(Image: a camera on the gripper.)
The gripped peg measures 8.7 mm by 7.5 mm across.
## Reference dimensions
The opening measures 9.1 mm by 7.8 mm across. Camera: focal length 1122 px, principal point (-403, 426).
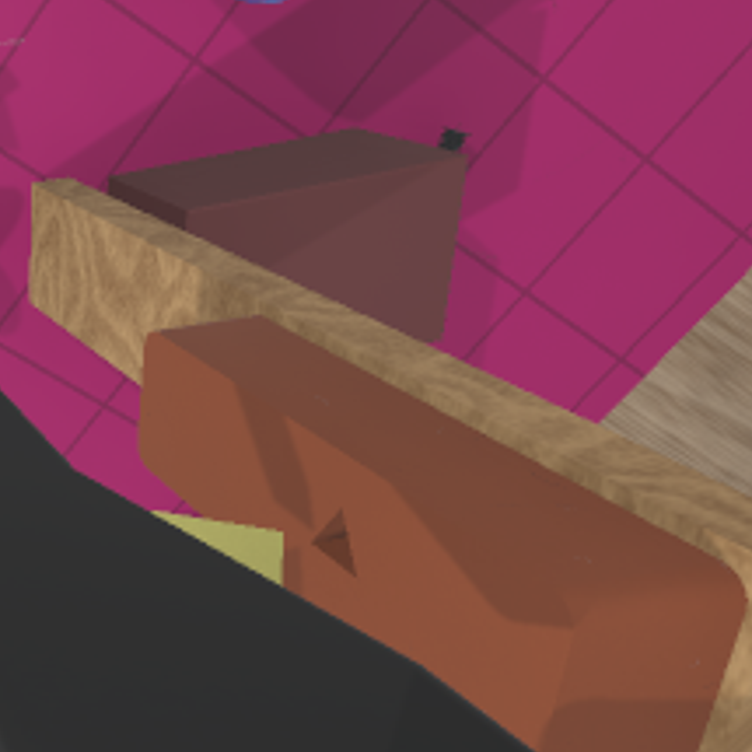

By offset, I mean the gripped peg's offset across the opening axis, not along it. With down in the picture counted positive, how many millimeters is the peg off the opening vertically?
1.4 mm
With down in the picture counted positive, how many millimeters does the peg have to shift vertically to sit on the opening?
-1.4 mm
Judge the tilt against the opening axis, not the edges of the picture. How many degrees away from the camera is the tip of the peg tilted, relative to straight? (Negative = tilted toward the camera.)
14°
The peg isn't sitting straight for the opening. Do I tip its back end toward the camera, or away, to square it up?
Away
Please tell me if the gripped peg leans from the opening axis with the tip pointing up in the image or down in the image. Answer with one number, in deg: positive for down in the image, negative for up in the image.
15
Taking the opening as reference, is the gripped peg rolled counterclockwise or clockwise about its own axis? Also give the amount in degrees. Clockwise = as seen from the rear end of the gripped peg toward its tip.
0 degrees
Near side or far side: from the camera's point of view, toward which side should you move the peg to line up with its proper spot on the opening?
Near side
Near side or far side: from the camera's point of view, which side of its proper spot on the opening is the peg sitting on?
Far side
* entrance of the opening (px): (336, 543)
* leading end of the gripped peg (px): (266, 565)
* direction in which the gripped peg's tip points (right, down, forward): [0.97, 0.16, 0.17]
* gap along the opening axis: 0.78 cm
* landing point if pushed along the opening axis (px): (326, 555)
